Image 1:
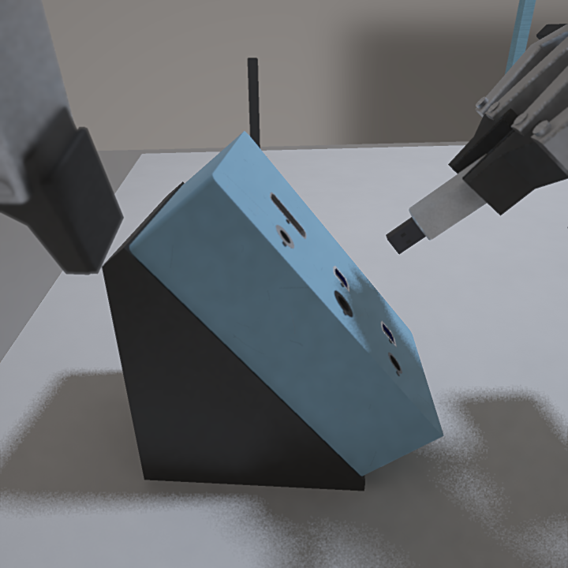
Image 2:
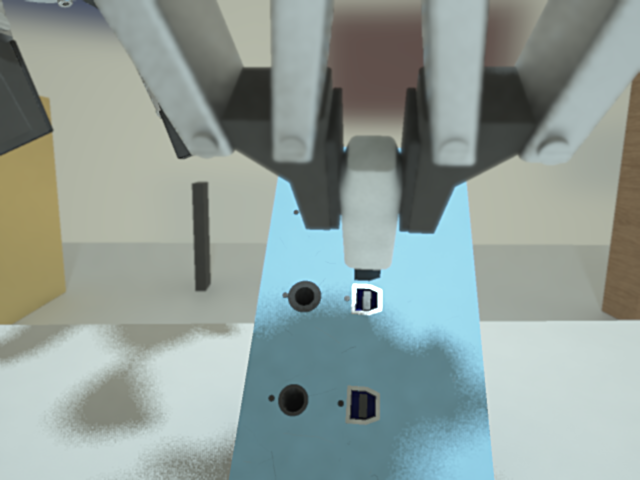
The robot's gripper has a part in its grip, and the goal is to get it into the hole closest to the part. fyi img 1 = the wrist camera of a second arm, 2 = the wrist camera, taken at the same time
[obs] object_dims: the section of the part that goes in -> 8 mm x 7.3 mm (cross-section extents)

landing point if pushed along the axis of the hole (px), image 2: (366, 299)

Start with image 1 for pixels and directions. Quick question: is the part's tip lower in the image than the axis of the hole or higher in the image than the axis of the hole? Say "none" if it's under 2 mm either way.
none
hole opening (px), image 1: (341, 277)
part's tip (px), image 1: (391, 243)
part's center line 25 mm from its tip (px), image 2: (369, 223)

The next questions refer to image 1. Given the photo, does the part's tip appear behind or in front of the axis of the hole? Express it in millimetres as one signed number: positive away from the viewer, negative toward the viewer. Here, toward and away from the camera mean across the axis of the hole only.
-0.1

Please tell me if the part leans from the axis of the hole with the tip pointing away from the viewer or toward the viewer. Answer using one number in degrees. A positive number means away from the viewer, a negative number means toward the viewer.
0.1
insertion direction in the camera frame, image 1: [-0.77, 0.54, 0.34]
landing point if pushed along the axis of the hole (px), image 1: (341, 277)
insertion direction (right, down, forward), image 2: [0.07, 0.50, 0.87]
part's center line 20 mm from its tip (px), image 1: (437, 212)
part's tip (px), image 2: (367, 268)
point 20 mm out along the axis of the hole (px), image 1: (382, 249)
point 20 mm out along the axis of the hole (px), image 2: (367, 274)
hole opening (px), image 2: (366, 299)
